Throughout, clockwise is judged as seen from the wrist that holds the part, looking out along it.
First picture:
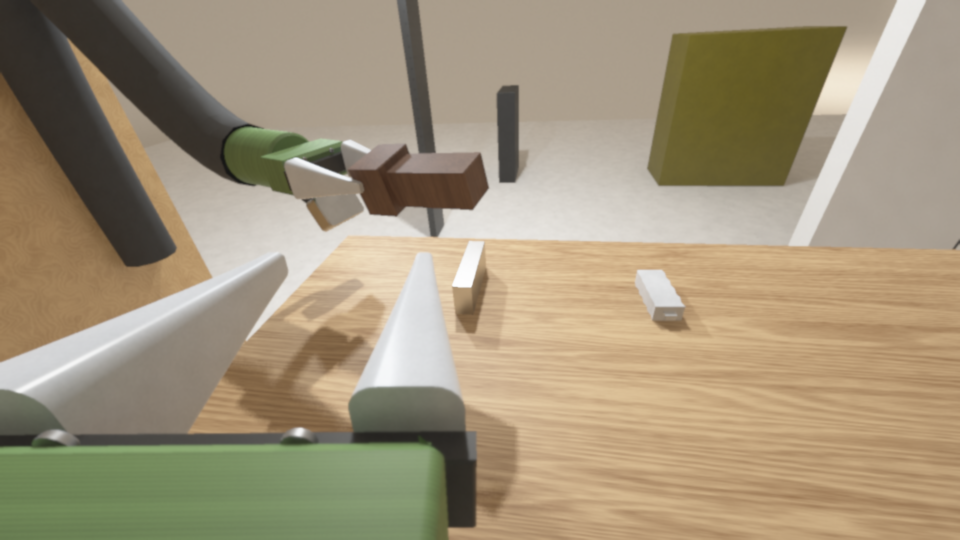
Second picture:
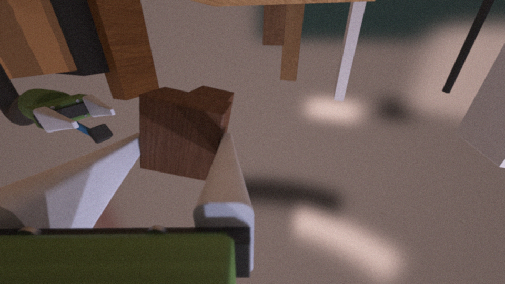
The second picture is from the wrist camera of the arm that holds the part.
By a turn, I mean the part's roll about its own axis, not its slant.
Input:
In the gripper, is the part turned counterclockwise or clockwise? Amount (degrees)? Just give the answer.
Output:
Clockwise, 12°
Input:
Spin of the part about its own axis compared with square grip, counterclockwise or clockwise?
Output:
Clockwise
